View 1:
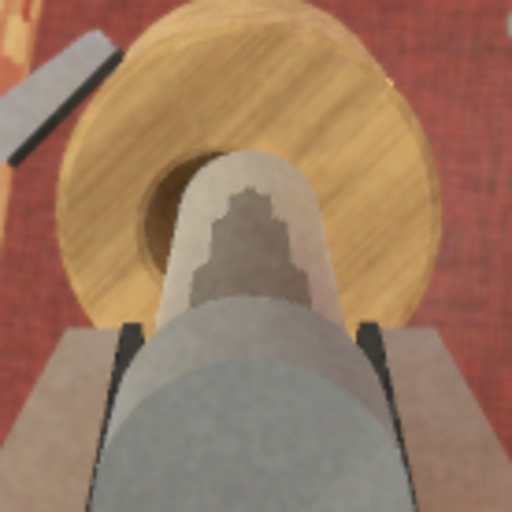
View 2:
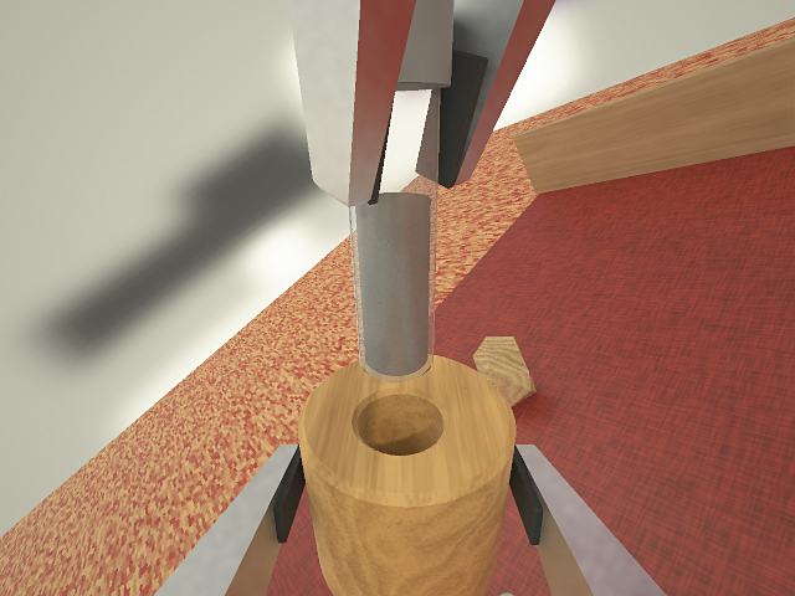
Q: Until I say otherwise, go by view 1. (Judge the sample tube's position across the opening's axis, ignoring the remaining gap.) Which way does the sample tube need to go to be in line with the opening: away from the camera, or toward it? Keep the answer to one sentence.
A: It needs to go away from the camera.
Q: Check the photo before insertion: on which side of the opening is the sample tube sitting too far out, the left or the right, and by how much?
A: The right, 4.6 mm
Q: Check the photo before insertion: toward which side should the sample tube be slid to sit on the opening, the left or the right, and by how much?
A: The left, 4.6 mm
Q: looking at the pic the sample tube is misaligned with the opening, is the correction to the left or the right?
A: to the left
